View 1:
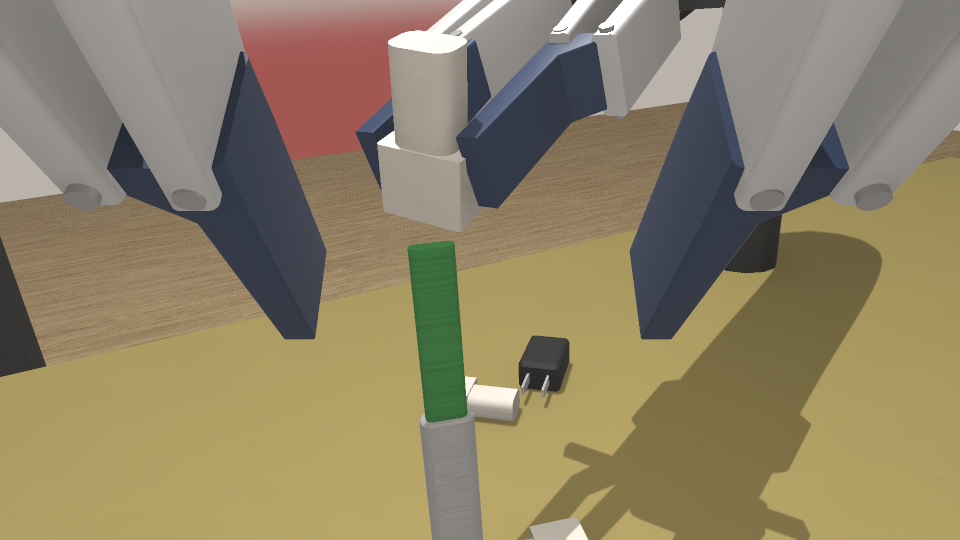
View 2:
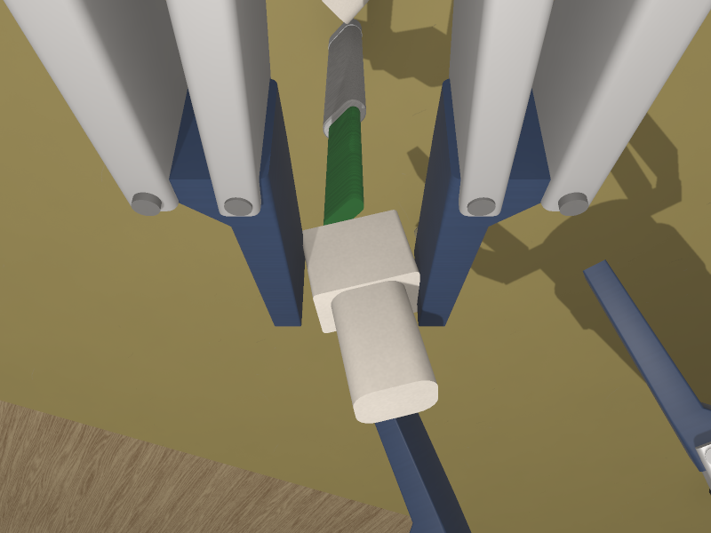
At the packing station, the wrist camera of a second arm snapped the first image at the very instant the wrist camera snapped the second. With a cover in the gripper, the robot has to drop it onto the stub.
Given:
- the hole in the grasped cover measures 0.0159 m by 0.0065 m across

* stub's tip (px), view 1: x=431, y=245
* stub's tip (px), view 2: x=343, y=216
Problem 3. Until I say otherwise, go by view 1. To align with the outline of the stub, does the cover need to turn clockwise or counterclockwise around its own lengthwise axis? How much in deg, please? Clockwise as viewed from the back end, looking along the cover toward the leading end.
counterclockwise, 38°
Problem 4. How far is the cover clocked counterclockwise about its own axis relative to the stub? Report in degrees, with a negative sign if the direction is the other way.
-38
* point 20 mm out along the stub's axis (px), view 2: x=343, y=259
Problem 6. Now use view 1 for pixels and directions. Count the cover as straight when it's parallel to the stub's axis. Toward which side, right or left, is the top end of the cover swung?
right
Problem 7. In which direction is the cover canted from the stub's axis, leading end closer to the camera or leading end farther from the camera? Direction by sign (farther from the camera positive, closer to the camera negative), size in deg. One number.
14
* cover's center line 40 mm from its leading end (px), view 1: x=429, y=79
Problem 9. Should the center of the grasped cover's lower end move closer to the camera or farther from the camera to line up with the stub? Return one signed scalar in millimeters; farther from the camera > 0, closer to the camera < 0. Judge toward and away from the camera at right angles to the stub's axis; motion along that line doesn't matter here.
1
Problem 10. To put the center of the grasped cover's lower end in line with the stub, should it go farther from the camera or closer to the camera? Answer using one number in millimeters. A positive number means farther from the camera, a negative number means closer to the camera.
1
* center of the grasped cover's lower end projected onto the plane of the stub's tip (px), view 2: x=351, y=215
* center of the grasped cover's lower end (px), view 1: x=434, y=209
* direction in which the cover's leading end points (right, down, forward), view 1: [-0.01, 0.80, 0.60]
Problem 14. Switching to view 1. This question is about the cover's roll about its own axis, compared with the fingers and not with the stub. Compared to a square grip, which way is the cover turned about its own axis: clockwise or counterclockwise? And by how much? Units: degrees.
counterclockwise, 6°
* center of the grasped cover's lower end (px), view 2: x=352, y=240
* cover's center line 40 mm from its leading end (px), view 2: x=386, y=364
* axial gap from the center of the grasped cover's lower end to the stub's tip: 12 mm
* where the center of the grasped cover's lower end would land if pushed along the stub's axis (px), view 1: x=437, y=246
